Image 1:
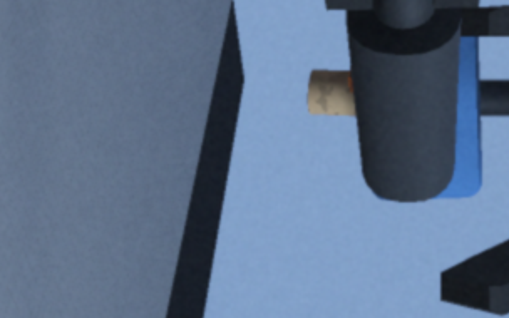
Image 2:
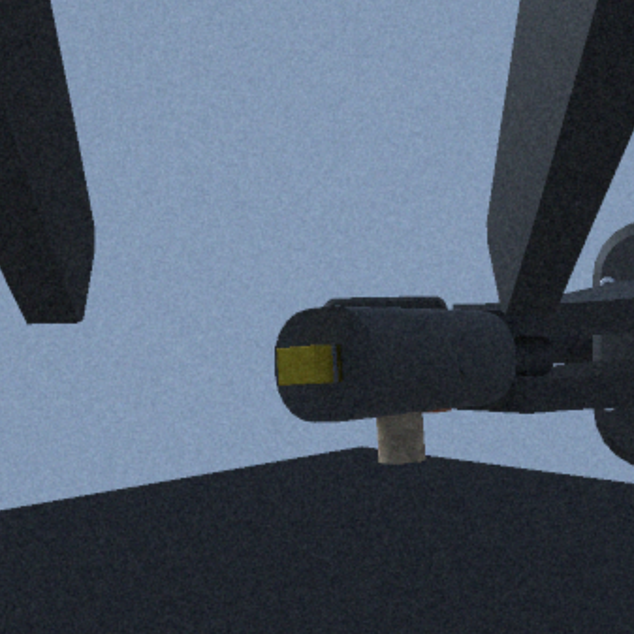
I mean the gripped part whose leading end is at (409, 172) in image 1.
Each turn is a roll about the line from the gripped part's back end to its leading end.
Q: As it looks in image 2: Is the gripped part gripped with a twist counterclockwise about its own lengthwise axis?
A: Yes
